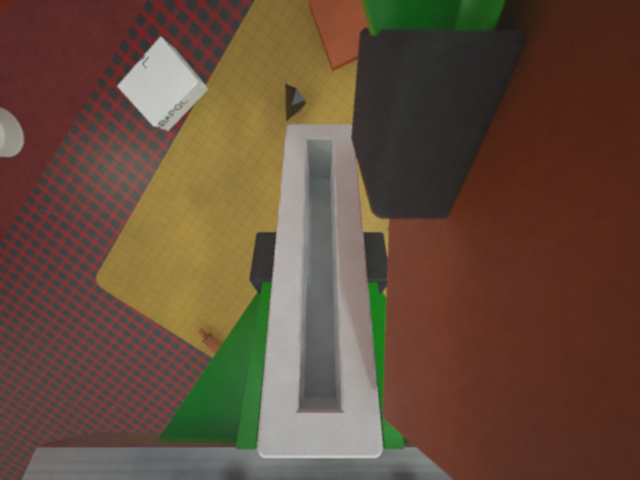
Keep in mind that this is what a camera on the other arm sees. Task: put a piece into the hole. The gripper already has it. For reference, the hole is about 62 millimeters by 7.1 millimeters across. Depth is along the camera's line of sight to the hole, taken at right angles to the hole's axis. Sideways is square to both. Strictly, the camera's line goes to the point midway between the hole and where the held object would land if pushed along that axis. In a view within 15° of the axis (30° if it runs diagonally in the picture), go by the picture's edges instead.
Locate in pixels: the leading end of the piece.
(404, 241)
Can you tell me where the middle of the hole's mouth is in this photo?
(320, 238)
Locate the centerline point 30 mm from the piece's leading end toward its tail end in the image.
(499, 103)
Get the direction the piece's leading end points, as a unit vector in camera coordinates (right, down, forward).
[0.00, 0.45, 0.89]
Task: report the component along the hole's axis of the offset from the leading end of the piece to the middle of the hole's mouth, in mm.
2.1 mm
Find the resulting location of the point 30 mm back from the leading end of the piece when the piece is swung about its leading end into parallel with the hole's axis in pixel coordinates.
(499, 103)
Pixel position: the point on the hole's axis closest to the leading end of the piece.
(320, 233)
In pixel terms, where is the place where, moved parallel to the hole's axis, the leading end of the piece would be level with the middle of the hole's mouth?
(401, 245)
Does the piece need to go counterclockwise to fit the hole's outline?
Yes
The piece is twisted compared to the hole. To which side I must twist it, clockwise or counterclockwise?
Counterclockwise
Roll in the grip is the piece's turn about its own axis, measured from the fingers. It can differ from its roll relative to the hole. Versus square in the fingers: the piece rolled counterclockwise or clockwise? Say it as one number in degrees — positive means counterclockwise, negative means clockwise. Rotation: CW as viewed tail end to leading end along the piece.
-9
